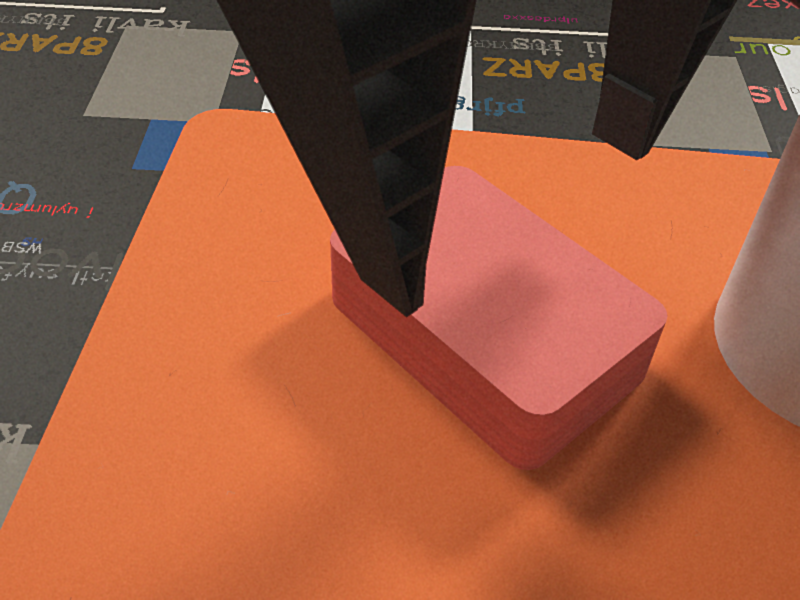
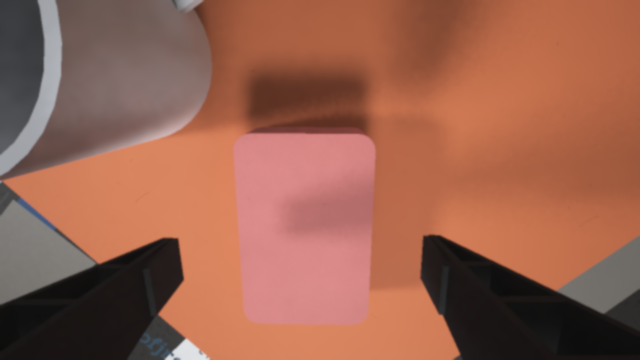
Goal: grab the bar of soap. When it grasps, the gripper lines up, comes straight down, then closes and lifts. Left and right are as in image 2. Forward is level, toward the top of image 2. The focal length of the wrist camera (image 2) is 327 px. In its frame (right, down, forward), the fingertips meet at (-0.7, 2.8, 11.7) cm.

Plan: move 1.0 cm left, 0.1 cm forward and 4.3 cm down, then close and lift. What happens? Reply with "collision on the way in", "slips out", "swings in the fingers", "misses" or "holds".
holds

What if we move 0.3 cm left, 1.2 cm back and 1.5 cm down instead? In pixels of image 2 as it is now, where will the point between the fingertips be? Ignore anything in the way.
(296, 265)

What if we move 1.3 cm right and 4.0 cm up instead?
(342, 338)

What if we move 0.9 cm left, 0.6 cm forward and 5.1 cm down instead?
(289, 197)

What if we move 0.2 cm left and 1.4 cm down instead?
(297, 241)

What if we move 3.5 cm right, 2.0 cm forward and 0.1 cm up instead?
(403, 205)
